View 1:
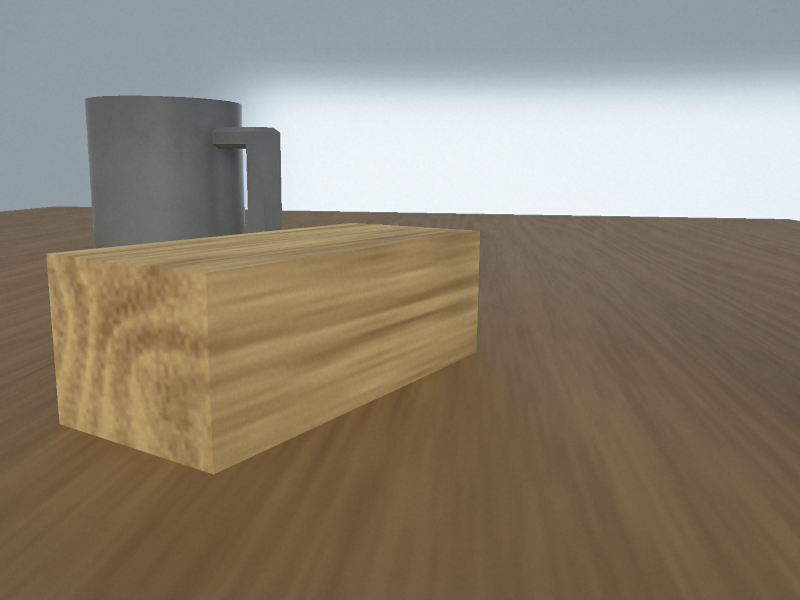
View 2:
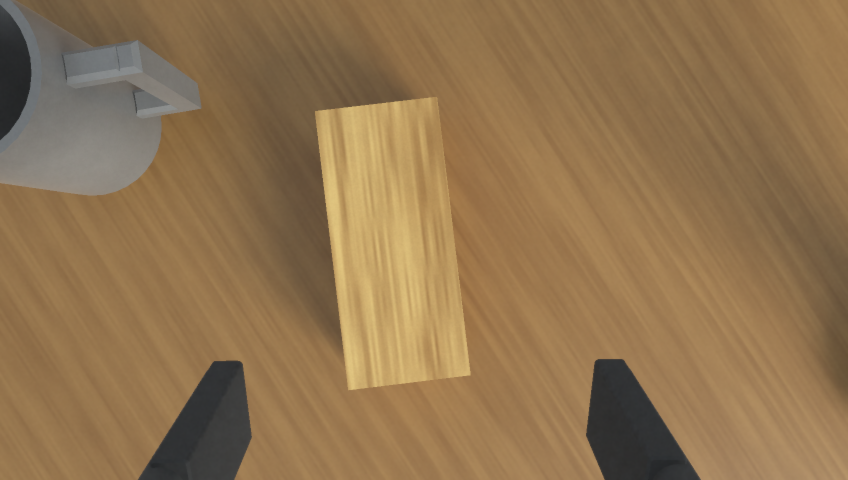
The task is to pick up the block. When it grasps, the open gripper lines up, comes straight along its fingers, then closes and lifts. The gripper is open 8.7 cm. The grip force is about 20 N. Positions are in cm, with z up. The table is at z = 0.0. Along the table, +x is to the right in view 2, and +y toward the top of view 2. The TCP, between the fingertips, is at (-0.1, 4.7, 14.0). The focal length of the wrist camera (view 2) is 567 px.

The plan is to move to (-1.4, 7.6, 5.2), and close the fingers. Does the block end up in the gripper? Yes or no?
No
